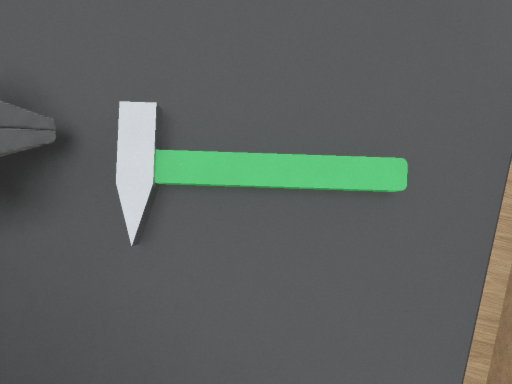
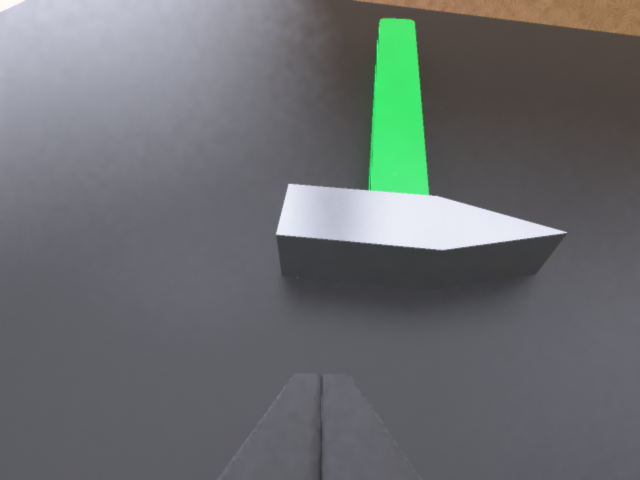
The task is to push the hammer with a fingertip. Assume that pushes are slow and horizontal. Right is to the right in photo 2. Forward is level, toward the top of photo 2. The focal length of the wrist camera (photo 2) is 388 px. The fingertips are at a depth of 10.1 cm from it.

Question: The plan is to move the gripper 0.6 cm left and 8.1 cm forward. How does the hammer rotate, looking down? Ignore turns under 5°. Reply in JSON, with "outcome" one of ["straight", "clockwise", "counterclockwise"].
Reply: {"outcome": "clockwise"}

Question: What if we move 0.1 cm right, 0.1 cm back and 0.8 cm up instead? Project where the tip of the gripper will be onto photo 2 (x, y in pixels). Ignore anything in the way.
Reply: (324, 374)

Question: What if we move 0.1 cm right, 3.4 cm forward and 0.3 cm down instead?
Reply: (323, 279)

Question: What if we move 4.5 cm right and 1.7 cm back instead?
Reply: (514, 456)

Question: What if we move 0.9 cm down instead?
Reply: (321, 394)
